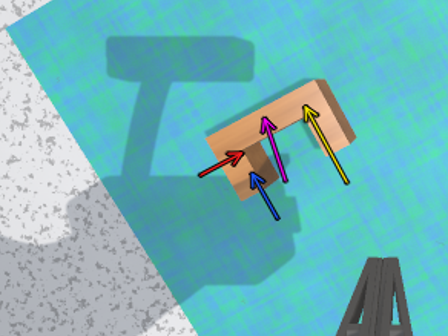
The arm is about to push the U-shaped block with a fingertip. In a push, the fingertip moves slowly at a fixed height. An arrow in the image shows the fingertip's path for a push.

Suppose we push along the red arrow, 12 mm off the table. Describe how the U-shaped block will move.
It slides along with almost no turn.
